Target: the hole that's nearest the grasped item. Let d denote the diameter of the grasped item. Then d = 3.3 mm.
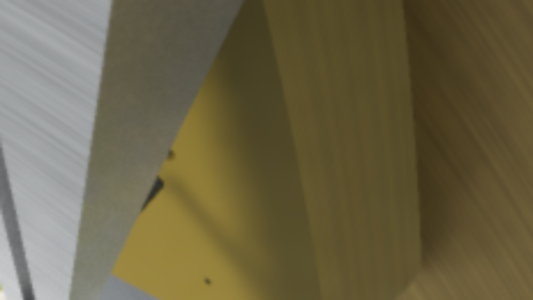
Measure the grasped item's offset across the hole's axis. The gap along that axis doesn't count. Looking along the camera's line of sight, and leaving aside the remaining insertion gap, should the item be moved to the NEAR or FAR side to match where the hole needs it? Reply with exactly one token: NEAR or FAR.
NEAR
